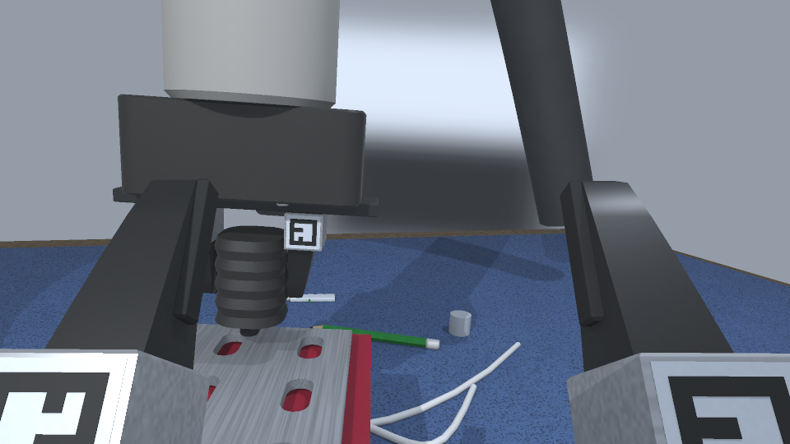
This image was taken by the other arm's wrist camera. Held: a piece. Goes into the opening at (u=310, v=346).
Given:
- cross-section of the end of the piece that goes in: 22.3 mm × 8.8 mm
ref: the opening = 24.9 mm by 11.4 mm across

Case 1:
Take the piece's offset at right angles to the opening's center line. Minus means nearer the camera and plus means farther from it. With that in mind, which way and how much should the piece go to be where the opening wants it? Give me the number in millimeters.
-7.5 mm
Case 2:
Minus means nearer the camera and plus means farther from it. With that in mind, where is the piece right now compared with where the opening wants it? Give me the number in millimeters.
+7.5 mm
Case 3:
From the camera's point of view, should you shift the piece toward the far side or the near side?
The near side
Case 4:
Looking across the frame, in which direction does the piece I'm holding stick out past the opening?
To the left.
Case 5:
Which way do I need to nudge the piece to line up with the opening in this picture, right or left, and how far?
Right, 28.2 mm
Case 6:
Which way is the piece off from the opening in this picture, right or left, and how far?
Left, 28.2 mm
